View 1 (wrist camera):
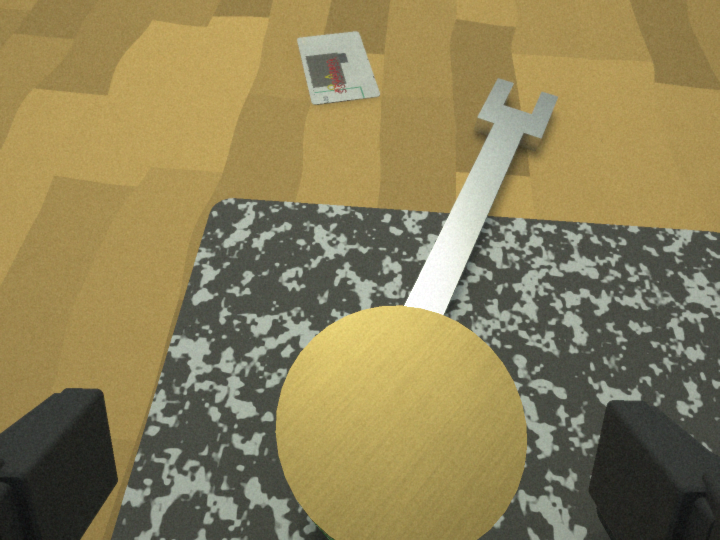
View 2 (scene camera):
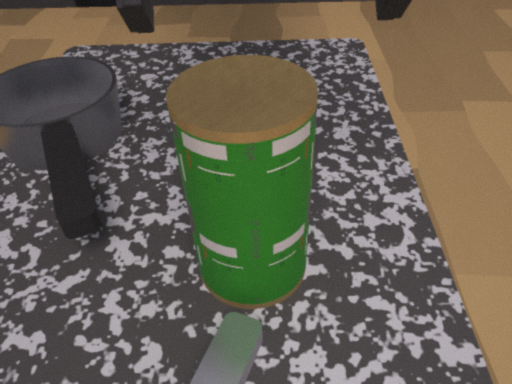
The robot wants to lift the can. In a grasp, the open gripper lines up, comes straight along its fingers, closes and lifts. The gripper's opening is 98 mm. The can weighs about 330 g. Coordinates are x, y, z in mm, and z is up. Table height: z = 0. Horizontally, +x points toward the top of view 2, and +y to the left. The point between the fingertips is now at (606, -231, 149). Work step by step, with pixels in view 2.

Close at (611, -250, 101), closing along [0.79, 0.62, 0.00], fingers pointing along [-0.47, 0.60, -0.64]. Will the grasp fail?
Open fingertips: (246, 71) and (383, 152)
Their height above the table: 101 mm
Way in: clear.
The fingers overlap it by 5 mm from their tips.
They only catch its edge, so the first finger pushes it aside.
Answer: Yes.
